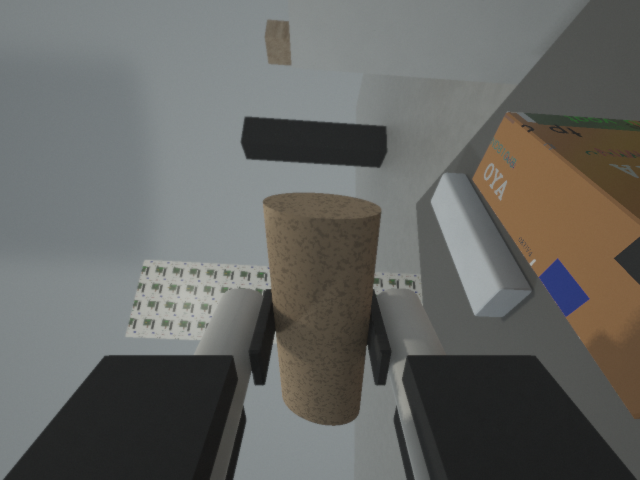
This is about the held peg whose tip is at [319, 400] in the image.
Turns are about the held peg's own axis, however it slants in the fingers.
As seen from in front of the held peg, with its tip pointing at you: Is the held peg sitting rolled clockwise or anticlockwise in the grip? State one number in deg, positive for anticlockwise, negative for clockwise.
17
